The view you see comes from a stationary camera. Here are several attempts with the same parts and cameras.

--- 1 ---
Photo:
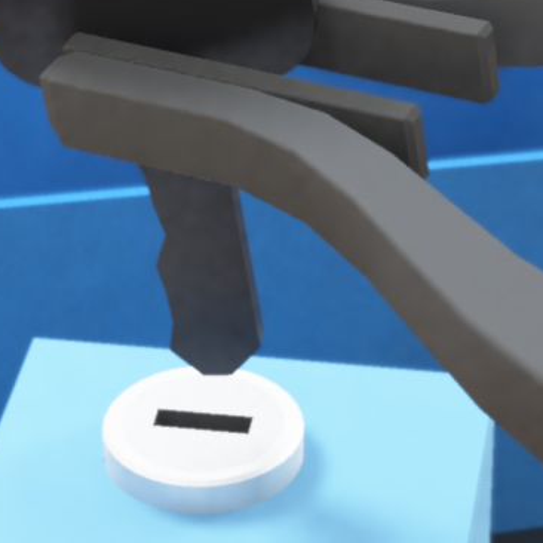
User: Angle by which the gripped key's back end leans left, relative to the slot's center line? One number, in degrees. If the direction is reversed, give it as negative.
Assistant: 8
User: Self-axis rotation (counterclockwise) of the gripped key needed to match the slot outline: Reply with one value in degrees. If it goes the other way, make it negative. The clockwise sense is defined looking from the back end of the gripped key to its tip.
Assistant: -1
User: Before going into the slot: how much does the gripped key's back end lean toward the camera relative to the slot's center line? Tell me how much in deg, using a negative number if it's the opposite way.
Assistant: 4
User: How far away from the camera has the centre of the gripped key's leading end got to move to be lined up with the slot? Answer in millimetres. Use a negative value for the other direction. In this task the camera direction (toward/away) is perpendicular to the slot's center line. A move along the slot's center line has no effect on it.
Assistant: 0.9
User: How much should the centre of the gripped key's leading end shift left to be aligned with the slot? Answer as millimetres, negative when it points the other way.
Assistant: 1.6
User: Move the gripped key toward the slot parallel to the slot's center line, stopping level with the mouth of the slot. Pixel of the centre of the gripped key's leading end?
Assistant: (221, 427)

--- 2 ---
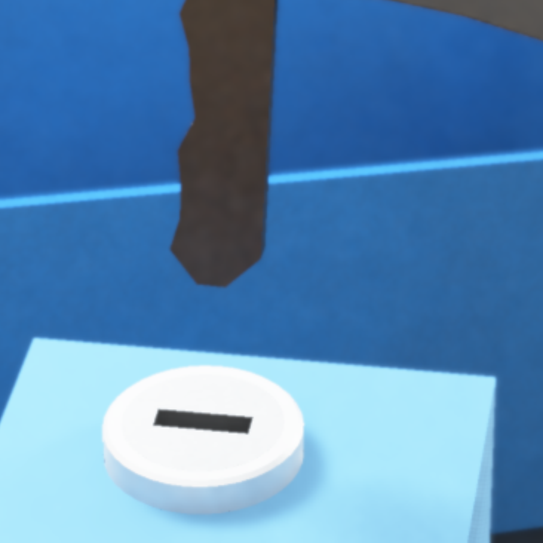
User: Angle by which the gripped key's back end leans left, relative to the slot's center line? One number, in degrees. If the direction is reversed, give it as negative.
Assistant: -4
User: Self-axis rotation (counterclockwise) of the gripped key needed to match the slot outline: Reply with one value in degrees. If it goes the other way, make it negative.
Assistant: 0
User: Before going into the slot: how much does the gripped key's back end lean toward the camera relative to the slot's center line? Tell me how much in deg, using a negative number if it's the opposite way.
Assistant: -9
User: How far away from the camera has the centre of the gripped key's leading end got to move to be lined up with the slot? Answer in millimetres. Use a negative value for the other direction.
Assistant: -2.6
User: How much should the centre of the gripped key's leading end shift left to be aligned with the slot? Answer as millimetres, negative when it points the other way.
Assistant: 1.2
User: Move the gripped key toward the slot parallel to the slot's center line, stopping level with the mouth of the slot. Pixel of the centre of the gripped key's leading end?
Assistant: (216, 403)

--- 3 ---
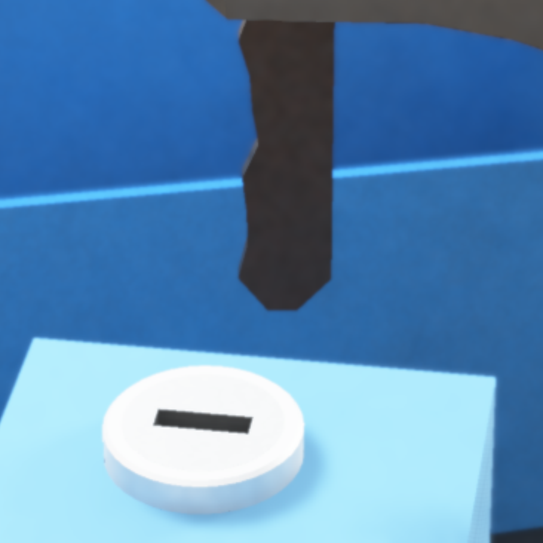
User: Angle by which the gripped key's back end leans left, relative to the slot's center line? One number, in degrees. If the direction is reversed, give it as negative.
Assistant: -1
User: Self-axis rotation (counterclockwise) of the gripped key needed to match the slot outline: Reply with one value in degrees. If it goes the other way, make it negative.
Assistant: -9
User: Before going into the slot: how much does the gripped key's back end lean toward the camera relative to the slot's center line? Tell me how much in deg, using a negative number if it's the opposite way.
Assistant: -8
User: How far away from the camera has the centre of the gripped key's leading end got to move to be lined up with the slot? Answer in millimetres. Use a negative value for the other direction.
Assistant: 1.1
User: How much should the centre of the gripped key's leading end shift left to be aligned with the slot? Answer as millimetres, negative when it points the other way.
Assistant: 7.0
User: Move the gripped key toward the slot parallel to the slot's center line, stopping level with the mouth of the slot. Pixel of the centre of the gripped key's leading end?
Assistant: (283, 428)

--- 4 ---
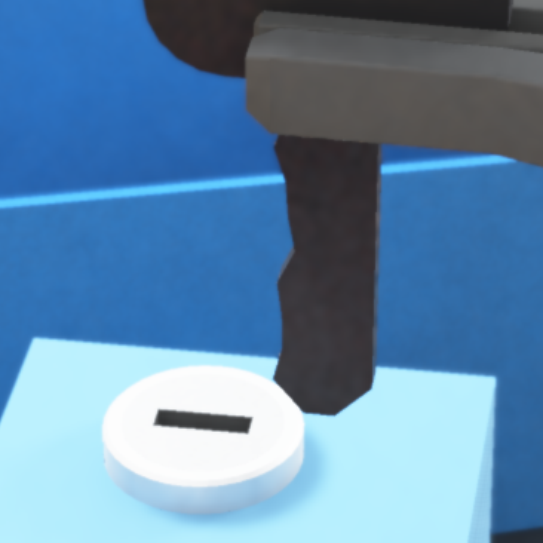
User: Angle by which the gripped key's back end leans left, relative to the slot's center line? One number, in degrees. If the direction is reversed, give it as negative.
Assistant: -1
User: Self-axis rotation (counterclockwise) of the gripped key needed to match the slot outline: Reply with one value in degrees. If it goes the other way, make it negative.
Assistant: 0
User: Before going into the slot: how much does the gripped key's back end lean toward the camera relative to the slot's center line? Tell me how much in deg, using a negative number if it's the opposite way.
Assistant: 0
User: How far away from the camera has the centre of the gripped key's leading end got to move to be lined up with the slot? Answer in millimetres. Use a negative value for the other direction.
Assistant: 20.6
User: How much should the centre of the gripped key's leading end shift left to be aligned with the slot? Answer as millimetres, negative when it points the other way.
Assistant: 9.8

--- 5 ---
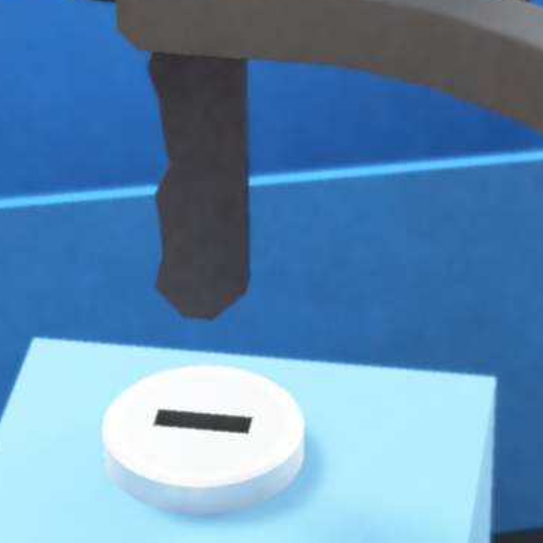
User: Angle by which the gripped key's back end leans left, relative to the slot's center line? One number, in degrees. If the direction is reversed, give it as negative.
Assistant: 0
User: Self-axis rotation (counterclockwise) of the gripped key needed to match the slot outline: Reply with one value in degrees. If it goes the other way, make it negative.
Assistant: 0
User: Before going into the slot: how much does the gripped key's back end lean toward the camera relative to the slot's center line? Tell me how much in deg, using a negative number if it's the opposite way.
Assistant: 0
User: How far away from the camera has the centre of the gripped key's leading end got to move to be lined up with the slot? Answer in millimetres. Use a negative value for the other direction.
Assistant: 0.0
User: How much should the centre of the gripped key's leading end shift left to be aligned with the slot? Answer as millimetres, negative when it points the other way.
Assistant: 0.0
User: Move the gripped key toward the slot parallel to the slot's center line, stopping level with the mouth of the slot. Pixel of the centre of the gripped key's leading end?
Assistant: (203, 421)

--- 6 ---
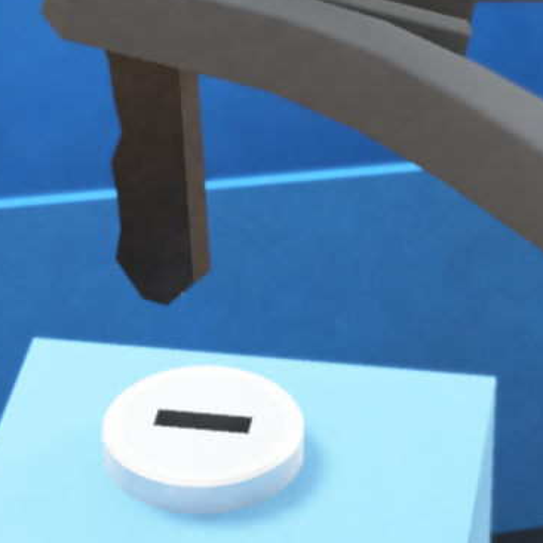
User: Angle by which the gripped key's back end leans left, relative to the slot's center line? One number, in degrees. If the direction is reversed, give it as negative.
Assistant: 2
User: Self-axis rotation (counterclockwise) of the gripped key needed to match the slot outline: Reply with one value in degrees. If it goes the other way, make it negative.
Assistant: 25
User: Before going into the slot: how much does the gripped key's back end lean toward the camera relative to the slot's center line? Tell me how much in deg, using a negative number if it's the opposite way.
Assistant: -3
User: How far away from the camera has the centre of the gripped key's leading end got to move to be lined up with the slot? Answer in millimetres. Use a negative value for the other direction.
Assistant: 7.6
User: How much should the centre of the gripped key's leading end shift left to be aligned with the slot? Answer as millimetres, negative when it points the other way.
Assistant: -3.1
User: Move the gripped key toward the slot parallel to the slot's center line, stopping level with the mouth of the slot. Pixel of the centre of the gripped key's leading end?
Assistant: (168, 475)

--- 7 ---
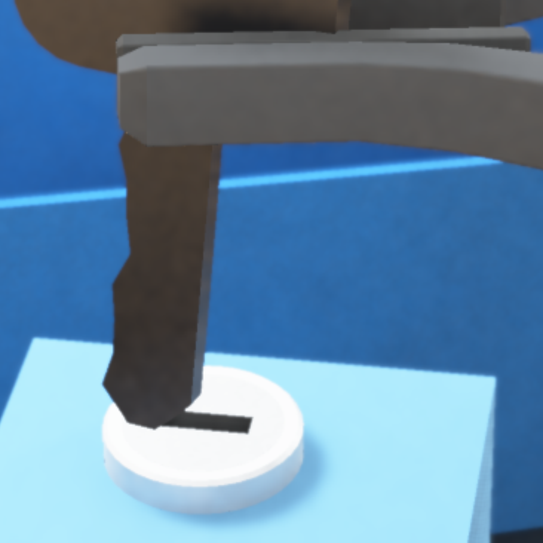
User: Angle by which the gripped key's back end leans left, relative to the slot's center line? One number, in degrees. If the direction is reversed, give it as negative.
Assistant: -6
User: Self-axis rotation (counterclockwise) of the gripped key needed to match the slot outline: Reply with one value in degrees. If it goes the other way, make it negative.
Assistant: 11
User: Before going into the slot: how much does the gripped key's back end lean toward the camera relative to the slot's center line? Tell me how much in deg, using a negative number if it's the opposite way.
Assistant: -8
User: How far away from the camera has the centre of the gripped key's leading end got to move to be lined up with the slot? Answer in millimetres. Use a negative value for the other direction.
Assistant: 12.3
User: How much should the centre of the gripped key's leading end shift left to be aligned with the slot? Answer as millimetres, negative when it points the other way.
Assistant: -4.8
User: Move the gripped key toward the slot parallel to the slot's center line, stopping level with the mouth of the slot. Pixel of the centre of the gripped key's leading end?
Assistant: (149, 510)

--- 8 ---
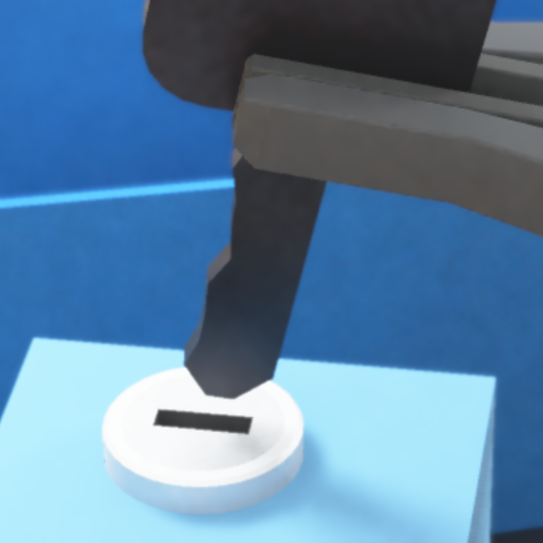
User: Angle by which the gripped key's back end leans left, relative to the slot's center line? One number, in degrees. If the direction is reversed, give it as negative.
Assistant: -12
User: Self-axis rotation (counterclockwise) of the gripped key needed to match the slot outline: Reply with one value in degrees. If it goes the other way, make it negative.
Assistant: -10
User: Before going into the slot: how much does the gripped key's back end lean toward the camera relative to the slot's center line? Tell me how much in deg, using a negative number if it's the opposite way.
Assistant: 5
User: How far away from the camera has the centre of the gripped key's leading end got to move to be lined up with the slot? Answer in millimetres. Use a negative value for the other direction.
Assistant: -0.6
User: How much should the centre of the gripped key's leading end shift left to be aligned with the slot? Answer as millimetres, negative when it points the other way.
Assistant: 1.5
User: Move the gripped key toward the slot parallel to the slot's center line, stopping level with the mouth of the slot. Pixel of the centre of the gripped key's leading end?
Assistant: (220, 417)
